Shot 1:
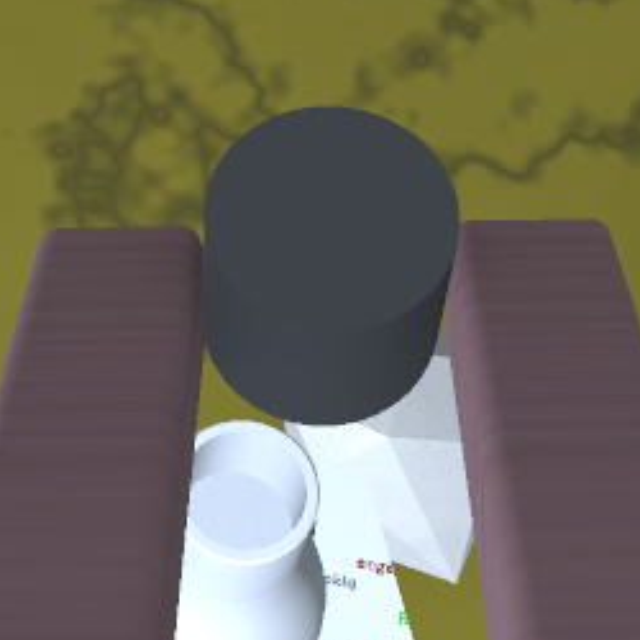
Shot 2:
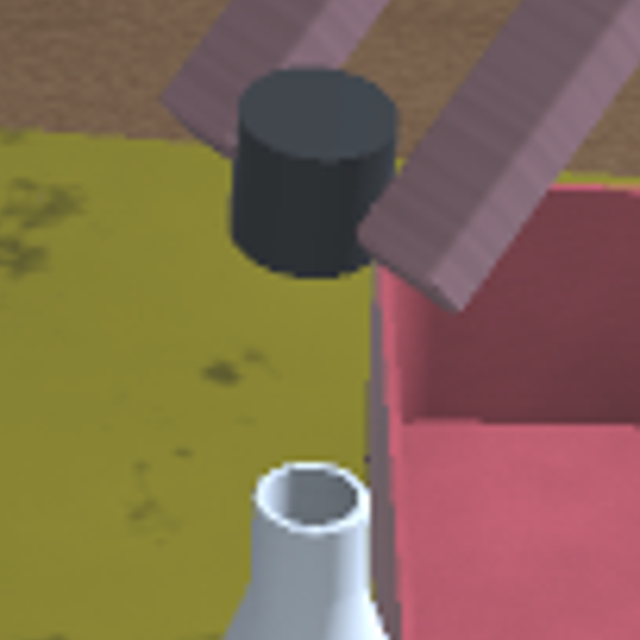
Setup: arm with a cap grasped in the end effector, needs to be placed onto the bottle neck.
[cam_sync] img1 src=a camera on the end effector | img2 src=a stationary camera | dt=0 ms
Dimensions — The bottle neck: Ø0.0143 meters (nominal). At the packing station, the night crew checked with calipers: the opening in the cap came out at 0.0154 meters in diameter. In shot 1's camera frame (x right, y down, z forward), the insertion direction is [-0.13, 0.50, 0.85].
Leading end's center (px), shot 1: (320, 318)
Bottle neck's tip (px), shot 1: (244, 489)
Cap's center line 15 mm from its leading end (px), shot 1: (330, 228)
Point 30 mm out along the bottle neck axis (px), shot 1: (285, 356)
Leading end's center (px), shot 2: (307, 231)
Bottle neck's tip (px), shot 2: (311, 496)
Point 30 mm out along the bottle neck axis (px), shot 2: (318, 287)
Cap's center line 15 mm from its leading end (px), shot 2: (317, 127)
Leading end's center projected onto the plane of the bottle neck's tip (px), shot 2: (298, 490)
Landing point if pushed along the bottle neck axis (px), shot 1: (264, 488)
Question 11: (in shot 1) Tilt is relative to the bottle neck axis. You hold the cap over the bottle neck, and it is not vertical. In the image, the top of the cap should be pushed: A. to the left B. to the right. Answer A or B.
B
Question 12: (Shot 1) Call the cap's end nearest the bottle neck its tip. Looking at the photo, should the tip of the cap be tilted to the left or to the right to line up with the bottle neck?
To the left.
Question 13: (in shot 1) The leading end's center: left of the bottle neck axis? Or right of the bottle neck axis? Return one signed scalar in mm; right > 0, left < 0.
1.7
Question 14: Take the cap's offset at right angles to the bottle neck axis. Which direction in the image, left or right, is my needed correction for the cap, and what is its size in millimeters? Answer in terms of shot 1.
Left, 1.7 mm
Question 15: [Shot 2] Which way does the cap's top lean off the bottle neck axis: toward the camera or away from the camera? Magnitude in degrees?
Toward, 4°
